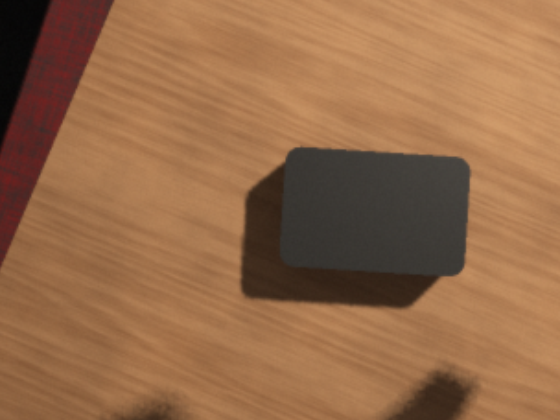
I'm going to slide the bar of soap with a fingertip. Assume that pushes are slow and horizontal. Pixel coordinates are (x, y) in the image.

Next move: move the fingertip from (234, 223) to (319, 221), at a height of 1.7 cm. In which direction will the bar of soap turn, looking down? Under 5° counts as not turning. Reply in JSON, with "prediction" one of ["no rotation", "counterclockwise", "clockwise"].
{"prediction": "no rotation"}
